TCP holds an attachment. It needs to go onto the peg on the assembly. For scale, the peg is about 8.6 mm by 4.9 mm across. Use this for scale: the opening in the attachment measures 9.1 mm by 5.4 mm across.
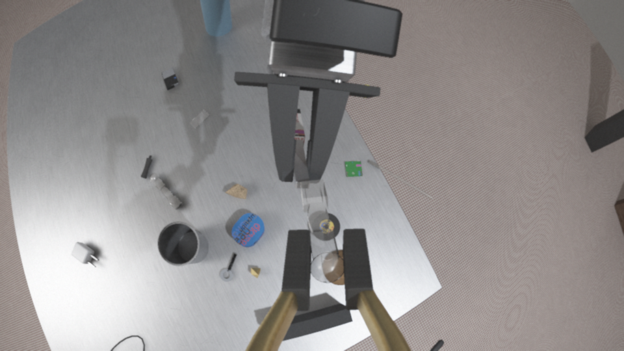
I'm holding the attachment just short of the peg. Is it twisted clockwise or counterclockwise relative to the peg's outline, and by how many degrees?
Counterclockwise, 11 degrees.

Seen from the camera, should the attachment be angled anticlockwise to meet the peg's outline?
No

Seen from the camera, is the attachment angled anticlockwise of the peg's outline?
Yes

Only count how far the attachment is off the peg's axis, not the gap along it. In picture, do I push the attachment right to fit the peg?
No
